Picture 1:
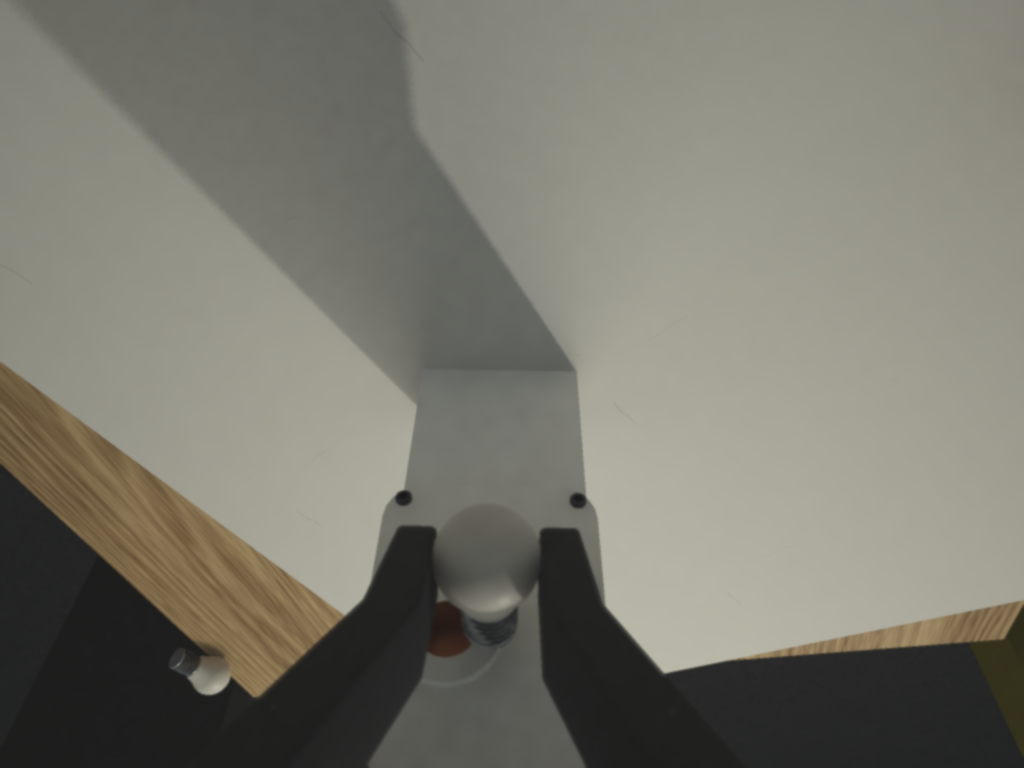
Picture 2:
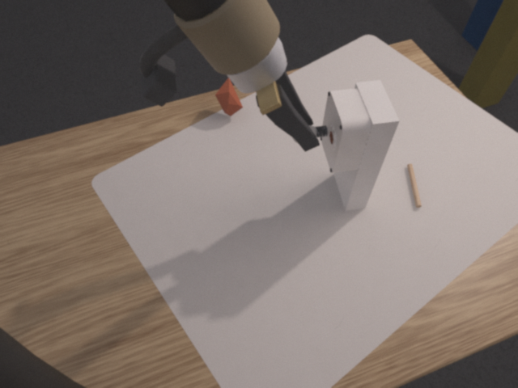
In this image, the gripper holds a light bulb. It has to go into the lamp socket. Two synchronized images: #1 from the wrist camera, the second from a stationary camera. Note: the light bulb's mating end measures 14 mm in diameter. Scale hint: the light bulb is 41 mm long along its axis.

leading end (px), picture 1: [490, 624]
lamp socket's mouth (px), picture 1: [447, 628]
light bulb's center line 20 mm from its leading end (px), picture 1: [488, 581]
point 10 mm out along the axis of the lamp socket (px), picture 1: [444, 607]
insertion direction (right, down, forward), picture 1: [-0.01, 0.72, 0.69]
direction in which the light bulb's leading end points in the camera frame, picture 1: [0.00, 0.72, 0.69]
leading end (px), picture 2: [326, 130]
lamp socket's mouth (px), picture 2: [331, 137]
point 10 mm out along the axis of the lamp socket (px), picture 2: [322, 138]
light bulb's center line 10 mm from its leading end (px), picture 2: [318, 131]
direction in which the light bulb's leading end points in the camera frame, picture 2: [0.99, -0.14, 0.08]
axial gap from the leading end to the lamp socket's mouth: 3.1 mm
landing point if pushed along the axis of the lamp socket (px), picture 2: [329, 130]
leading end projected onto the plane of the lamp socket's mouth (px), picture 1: [490, 630]

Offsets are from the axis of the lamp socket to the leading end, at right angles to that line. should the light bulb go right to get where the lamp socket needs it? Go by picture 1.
no

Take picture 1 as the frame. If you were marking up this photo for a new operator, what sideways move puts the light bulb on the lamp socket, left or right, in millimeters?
Left, 10.8 mm

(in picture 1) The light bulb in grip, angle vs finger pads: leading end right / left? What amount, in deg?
0.8° right

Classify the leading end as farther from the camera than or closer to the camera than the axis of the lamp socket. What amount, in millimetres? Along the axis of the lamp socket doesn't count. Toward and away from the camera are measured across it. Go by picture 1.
1.8 mm closer

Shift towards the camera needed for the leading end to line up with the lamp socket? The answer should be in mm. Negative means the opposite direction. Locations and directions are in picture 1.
-1.8

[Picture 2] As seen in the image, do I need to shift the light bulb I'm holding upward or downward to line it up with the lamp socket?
downward

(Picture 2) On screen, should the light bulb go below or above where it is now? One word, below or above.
below
